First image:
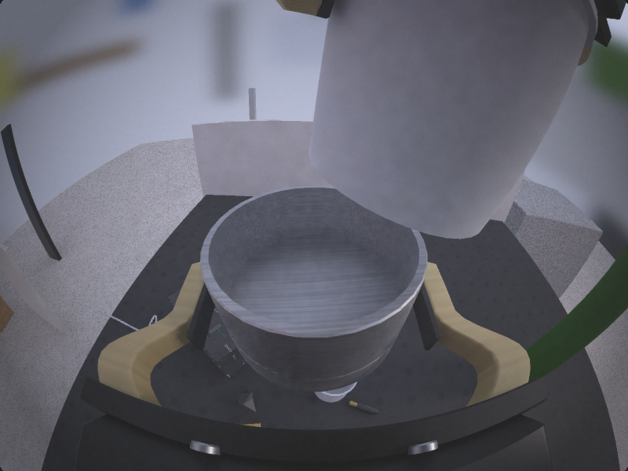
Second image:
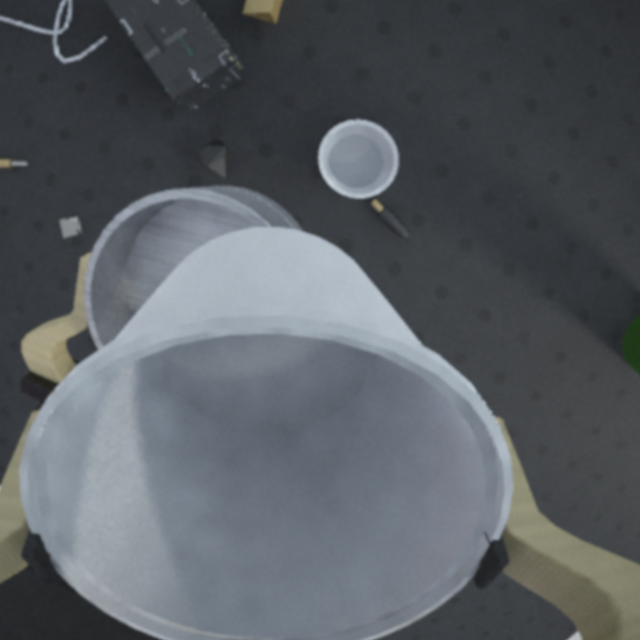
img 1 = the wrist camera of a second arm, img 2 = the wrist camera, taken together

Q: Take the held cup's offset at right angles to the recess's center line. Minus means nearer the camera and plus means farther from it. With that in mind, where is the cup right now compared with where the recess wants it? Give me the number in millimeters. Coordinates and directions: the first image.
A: +9.3 mm
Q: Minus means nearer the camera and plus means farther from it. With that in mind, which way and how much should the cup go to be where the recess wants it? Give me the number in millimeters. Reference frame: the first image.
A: -9.3 mm
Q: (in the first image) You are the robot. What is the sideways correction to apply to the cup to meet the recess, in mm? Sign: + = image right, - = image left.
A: -19.6 mm
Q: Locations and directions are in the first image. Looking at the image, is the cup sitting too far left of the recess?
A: No
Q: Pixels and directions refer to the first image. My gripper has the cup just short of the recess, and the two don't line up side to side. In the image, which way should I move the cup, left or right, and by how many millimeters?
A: Left, 19.6 mm
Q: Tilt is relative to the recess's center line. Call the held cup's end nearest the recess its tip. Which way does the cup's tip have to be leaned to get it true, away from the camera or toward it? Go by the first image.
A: Toward
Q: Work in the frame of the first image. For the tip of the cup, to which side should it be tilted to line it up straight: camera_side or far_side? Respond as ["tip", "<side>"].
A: ["tip", "camera_side"]
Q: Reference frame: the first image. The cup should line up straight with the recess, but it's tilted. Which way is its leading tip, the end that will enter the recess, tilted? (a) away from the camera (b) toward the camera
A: a
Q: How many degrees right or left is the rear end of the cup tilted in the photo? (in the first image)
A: 12° right.
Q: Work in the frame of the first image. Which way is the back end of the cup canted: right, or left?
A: It's canted right.
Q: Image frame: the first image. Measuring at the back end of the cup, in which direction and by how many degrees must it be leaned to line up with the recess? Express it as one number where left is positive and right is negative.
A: +12°
